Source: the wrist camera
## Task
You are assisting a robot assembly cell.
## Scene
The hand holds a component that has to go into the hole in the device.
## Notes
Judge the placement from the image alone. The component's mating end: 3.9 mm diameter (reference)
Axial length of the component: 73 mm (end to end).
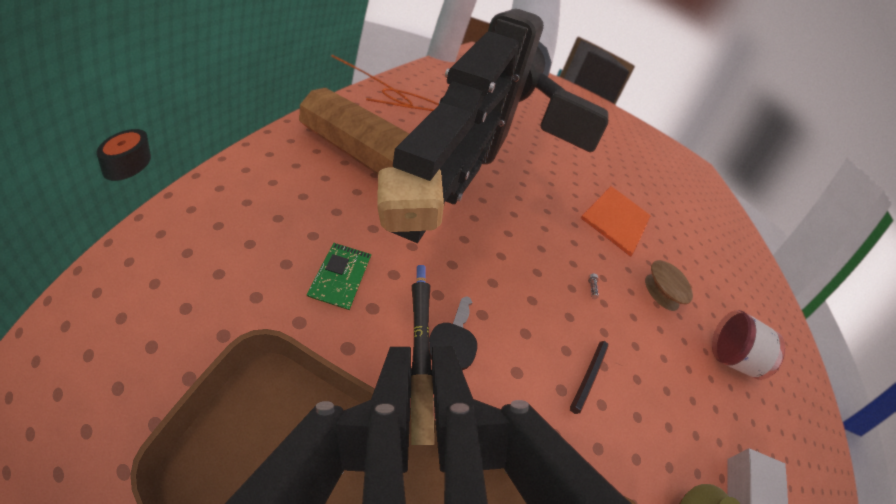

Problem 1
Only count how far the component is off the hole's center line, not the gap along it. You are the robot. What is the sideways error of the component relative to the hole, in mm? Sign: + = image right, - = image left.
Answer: +3.2 mm
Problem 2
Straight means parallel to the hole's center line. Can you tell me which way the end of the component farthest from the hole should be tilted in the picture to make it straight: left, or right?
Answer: Right
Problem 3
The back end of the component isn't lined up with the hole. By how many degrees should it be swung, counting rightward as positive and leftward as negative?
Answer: +2.9°
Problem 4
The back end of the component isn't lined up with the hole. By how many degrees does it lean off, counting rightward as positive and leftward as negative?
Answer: -2.9°
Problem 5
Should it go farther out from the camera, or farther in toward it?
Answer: Farther in toward the camera, 32.9 mm.
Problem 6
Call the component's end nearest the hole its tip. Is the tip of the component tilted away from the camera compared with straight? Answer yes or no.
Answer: yes
